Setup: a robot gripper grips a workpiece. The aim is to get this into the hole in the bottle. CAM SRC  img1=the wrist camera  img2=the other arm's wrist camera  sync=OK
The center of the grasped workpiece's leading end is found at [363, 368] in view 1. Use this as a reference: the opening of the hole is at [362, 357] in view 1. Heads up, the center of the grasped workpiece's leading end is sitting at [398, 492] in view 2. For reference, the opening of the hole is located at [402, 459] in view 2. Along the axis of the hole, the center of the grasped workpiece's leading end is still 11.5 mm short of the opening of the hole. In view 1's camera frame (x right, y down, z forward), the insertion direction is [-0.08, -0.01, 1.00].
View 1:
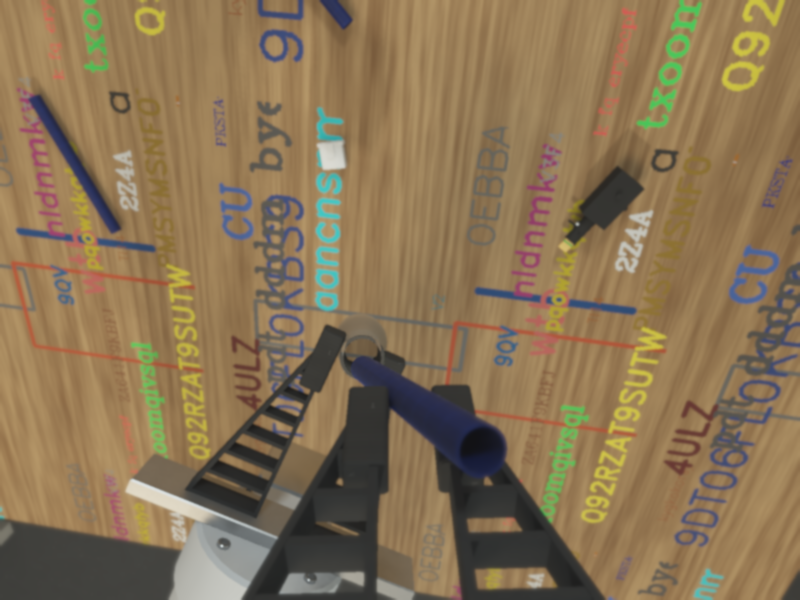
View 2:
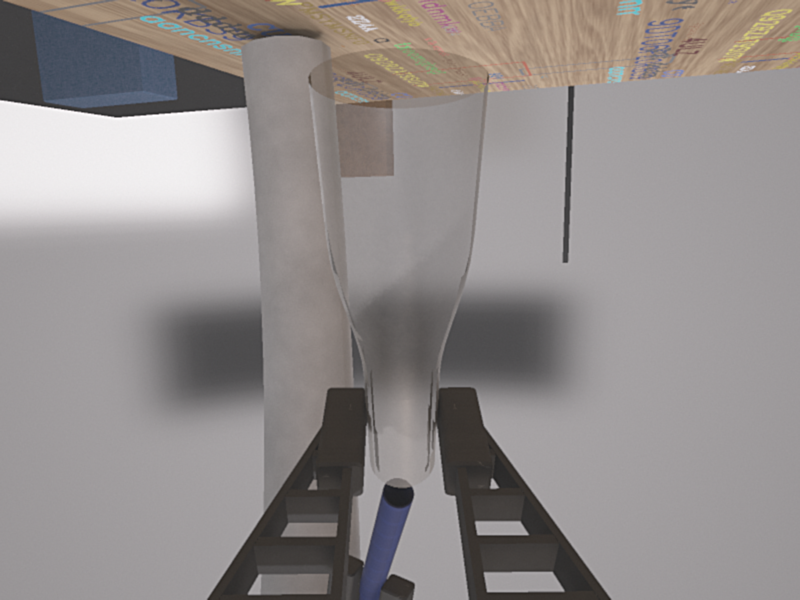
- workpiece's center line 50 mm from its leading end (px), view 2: [376, 569]
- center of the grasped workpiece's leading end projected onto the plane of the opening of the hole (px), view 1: [363, 364]
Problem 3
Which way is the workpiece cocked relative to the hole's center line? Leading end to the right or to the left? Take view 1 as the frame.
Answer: left
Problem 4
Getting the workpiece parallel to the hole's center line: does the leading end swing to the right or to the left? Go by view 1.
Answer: right
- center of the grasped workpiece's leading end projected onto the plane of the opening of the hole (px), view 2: [397, 466]
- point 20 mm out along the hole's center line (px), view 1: [363, 365]
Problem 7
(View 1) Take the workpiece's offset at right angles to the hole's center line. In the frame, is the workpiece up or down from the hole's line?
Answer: It's down from the line in the frame.
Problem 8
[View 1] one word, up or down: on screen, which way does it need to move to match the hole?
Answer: up
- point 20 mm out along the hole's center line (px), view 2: [402, 503]
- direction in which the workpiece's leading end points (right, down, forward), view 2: [0.14, -0.71, -0.69]
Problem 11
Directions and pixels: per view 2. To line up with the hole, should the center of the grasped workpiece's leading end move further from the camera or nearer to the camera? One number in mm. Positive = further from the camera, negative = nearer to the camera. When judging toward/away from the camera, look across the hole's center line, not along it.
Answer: +1.9
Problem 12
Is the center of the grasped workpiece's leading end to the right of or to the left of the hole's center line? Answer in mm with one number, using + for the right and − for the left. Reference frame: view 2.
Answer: -1.1
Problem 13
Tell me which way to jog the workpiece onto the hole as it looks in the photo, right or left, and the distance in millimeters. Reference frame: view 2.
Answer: Right, 1.1 millimeters
